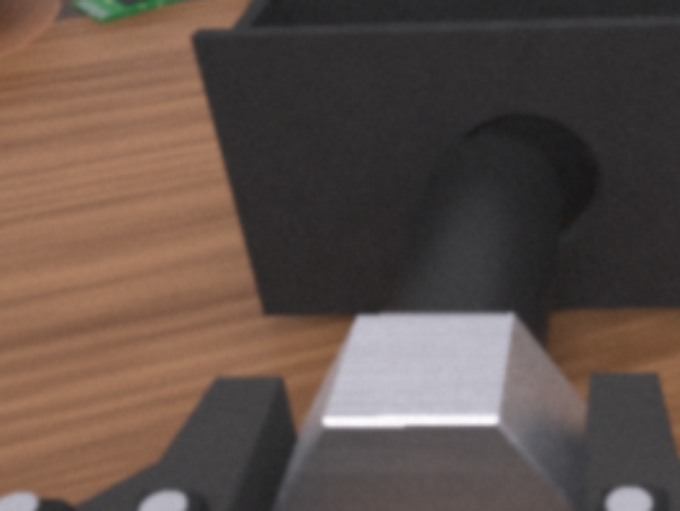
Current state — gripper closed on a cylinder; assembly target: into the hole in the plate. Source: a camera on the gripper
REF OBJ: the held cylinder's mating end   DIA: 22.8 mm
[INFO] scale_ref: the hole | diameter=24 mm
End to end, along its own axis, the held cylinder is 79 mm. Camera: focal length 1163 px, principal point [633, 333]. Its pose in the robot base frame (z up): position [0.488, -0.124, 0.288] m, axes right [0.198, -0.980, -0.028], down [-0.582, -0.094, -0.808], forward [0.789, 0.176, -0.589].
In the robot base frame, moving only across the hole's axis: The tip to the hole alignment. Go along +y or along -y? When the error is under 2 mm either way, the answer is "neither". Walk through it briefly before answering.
Move right ≈ 4.6 mm, along [0.19, -0.95, -0.25]
Move to the far side ≈ -1.3 mm, along [-0.05, 0.24, -0.97]
y: 4.6 × -0.95 + -1.3 × 0.24 = -4.7 mm
Answer: -y
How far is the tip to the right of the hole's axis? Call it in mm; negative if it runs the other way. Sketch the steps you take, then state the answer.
Tip at [496, 190], hole at [525, 185]
Gap along the axis ≈ 1.2 mm
Pushed straight in, it lands at [496, 187]
Its miss has a component of 27.5 px left
Scale that way ≈ 5.95 px/mm
Offset = 27.5 / 5.95 = 4.6 mm
Answer: -4.6
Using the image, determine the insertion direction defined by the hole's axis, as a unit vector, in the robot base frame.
[0.98, 0.19, 0.00]
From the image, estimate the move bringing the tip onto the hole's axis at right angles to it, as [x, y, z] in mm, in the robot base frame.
[0.9, -4.7, 0.2]
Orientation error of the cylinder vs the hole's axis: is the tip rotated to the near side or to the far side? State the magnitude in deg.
0°
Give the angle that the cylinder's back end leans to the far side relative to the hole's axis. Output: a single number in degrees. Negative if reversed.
0
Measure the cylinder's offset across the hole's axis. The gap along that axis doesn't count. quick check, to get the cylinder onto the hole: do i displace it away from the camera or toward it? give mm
toward the camera, 1.3 mm
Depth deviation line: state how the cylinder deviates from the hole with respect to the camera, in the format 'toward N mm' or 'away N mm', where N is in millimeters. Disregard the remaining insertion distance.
away 1.3 mm
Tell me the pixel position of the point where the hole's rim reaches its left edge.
[454, 171]
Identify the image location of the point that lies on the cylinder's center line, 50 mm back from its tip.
[459, 373]
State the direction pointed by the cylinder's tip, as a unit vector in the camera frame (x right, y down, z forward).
[0.00, -0.59, 0.81]
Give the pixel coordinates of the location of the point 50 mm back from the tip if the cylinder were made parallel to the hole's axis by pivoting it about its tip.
[459, 373]
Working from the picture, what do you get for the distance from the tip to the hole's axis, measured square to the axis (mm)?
4.8 mm
